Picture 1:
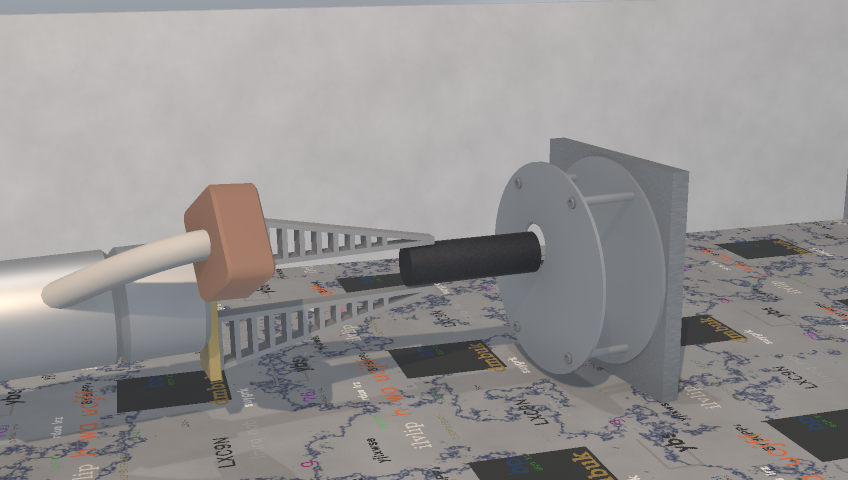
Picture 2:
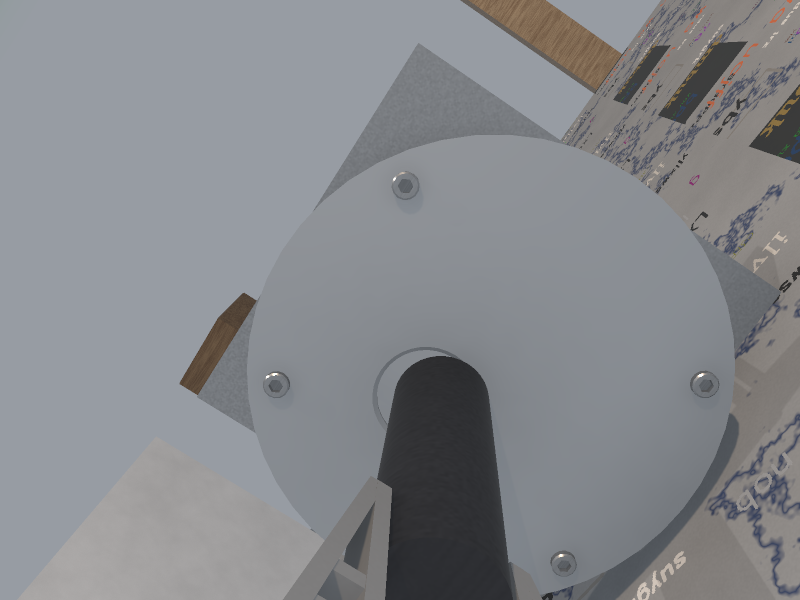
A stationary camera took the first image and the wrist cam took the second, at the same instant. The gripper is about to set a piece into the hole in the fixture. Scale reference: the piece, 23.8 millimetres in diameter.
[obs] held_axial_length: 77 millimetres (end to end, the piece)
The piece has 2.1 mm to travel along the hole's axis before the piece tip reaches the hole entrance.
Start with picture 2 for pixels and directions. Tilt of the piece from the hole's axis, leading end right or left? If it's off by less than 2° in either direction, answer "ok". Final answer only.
Right

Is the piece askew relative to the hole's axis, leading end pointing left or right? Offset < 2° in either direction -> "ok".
Right

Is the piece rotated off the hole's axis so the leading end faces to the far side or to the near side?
Near side
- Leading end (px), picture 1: x=532, y=251
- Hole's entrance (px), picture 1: x=533, y=245
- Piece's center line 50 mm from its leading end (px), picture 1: x=451, y=260
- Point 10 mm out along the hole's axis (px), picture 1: x=518, y=247
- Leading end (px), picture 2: x=441, y=400
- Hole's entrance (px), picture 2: x=425, y=398
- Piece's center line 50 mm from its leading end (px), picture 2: x=436, y=508
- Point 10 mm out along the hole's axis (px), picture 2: x=426, y=412
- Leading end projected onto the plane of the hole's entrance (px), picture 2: x=441, y=397
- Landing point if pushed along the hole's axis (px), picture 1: x=535, y=251

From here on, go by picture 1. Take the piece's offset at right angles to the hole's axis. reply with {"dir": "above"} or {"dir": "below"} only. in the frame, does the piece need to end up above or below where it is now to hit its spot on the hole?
{"dir": "above"}

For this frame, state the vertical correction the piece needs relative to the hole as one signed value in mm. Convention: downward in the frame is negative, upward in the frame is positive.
+3.6 mm
